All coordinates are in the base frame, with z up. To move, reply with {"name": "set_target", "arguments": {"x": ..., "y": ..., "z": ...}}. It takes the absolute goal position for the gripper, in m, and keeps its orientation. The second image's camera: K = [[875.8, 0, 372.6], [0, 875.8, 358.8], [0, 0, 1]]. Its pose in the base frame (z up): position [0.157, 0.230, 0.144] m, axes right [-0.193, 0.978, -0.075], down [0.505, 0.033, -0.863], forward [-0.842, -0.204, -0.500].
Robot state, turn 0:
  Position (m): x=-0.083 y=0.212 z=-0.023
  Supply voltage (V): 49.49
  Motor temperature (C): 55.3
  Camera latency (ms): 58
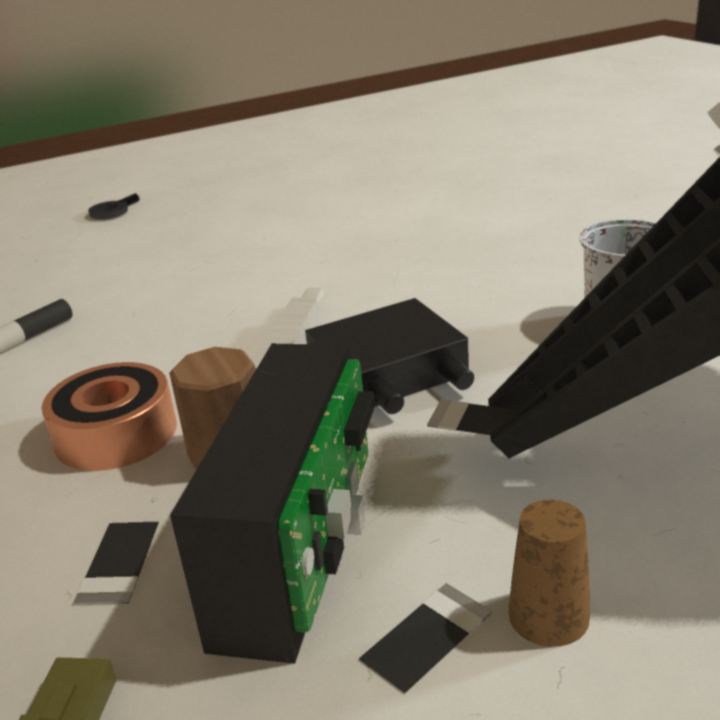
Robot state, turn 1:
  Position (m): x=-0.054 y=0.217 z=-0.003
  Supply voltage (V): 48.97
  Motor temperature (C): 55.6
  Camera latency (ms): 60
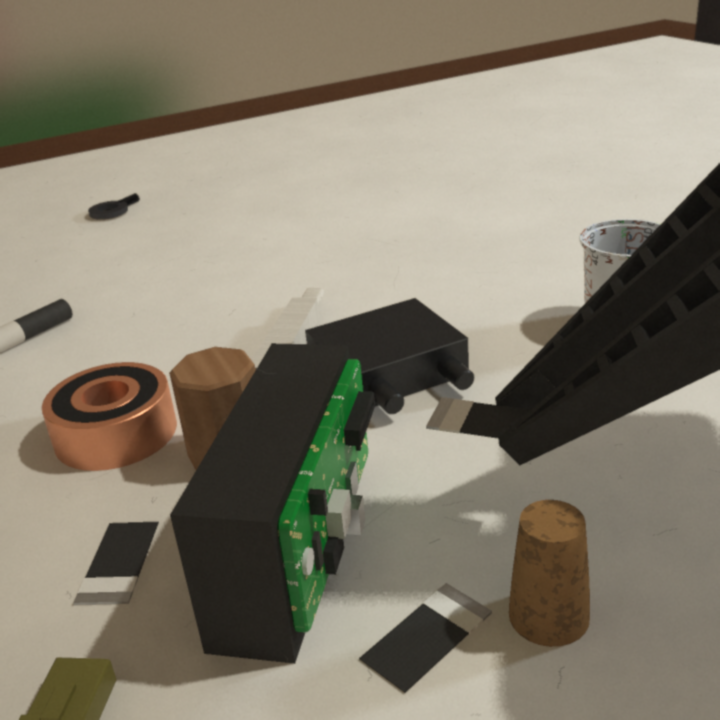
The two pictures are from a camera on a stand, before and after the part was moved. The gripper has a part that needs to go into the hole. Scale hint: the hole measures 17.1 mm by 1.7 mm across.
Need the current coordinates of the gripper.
x=-0.054 y=0.217 z=-0.003
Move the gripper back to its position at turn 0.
{"name": "set_target", "arguments": {"x": -0.083, "y": 0.212, "z": -0.023}}
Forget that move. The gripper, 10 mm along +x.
{"name": "set_target", "arguments": {"x": -0.044, "y": 0.217, "z": -0.003}}
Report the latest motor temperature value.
55.6 C
